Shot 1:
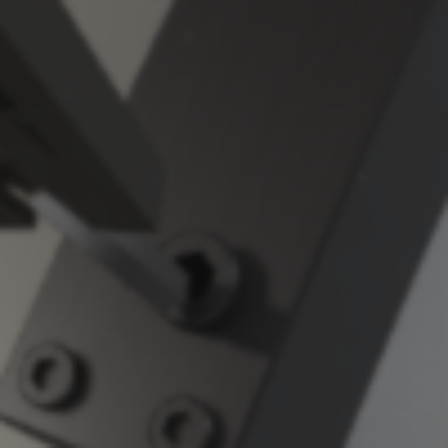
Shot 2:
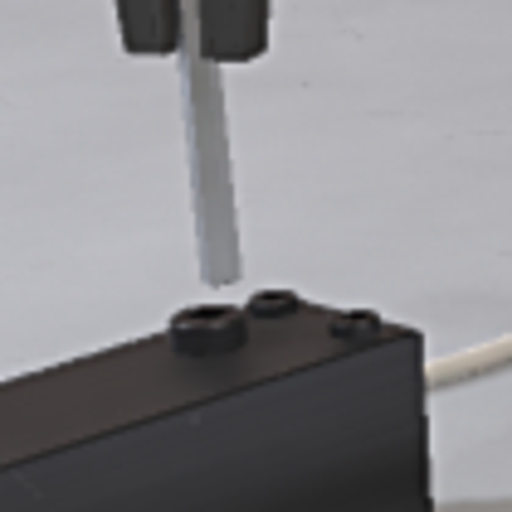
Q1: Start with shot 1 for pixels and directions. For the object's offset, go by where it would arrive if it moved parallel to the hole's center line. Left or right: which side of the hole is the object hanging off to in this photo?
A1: left
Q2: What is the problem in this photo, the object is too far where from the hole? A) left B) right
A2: A
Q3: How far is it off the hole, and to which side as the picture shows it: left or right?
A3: 1 mm to the left
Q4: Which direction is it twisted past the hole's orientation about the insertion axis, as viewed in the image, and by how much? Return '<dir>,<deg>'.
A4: counterclockwise,18
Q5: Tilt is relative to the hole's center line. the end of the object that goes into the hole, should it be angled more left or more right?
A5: right
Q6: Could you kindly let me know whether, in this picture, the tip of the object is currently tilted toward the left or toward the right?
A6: The tip is tilted toward the left.
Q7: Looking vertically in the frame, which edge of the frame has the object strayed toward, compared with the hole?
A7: The bottom edge
